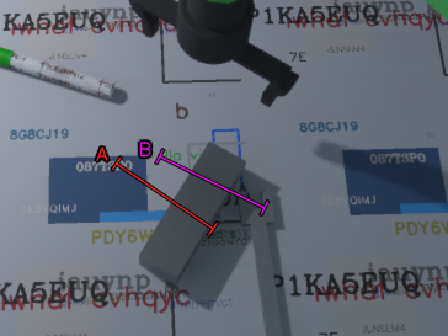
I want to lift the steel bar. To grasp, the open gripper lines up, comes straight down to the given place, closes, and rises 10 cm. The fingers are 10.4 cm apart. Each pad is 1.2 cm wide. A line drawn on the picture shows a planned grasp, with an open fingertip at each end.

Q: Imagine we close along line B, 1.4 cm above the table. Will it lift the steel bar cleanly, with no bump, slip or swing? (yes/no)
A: no
